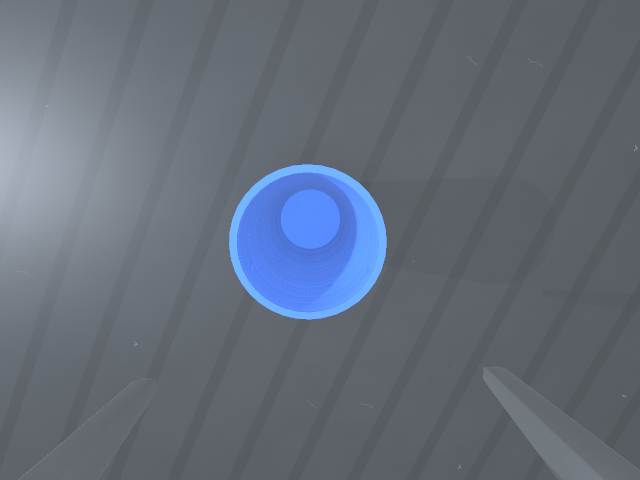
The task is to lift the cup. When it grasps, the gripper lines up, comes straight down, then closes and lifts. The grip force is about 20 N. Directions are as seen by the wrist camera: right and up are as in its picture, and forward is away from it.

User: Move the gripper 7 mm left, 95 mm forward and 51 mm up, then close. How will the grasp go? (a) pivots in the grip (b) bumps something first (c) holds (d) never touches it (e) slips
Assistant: c

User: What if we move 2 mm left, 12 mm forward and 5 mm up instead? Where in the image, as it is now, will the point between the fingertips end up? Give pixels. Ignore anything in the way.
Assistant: (316, 351)

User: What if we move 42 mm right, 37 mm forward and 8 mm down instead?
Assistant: (420, 364)
